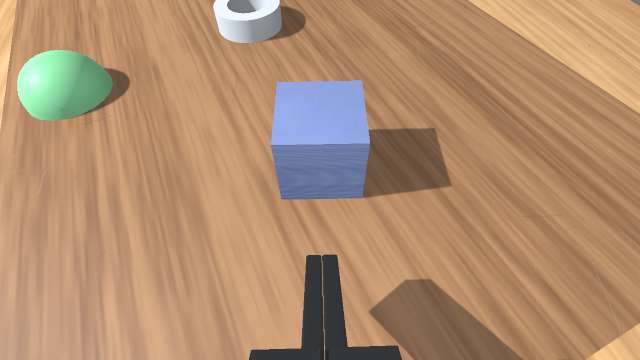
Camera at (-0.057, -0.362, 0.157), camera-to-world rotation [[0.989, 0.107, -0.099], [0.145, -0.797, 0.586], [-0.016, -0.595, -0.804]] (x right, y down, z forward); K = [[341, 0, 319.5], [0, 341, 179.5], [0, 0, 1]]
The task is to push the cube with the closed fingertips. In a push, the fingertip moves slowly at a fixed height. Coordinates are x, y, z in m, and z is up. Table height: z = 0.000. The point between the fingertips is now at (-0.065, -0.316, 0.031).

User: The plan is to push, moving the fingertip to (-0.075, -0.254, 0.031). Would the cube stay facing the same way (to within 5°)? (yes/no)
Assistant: yes
